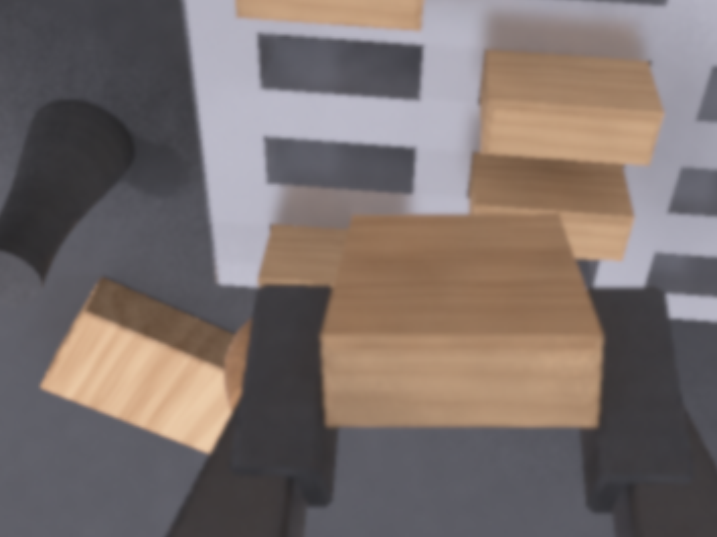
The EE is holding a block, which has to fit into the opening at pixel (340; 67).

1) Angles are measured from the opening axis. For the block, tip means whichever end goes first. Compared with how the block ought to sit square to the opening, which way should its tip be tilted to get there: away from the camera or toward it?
Toward it

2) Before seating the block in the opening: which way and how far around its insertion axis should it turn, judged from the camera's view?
clockwise 5°

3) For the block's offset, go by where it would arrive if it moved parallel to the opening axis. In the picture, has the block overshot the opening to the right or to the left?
It has overshot to the right.

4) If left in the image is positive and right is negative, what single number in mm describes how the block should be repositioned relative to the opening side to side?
+17.9 mm

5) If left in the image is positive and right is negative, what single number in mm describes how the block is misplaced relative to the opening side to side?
-17.9 mm
